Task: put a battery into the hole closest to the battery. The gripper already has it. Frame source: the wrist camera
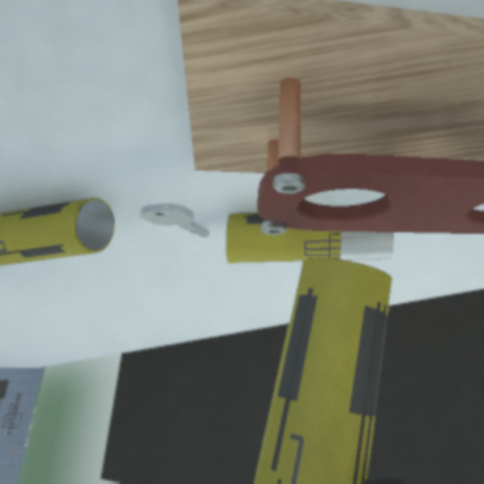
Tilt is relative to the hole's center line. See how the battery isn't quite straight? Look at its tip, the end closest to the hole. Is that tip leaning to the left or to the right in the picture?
Right

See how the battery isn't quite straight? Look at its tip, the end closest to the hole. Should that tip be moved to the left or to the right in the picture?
Left

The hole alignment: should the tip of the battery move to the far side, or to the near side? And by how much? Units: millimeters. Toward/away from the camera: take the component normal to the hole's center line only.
far side, 0.1 mm
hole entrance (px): (345, 207)
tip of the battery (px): (347, 269)
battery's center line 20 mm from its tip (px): (330, 365)
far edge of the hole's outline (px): (345, 220)
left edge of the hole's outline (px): (298, 209)
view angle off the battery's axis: 79 deg

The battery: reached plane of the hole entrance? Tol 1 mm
no
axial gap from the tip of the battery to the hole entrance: 14.9 mm
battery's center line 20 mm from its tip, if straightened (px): (351, 367)
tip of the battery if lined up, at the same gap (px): (348, 269)
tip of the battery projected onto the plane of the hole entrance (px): (344, 206)
